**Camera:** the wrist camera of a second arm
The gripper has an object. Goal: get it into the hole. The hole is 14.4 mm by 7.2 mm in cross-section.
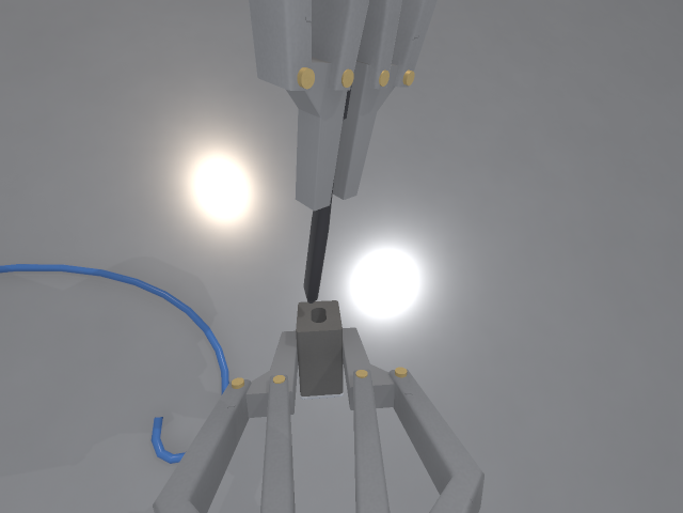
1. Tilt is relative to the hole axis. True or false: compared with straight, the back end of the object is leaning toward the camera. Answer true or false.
true
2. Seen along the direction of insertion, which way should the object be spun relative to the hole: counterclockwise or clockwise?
It should be spun clockwise.
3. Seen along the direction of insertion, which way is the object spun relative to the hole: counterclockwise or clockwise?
It's spun counterclockwise.
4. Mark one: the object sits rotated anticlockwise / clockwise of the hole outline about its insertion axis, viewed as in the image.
anticlockwise
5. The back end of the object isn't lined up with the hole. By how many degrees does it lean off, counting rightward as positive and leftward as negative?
+8°
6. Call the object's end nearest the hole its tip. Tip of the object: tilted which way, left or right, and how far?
8° to the left
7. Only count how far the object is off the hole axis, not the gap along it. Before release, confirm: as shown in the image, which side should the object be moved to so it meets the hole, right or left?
Right
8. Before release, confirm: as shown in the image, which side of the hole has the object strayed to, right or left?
Left
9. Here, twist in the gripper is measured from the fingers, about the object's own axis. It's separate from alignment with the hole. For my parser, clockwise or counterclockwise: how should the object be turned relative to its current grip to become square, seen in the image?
counterclockwise
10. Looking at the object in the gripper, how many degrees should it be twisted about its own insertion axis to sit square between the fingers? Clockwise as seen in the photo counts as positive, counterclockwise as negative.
-31°
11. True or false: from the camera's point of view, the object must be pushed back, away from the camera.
False
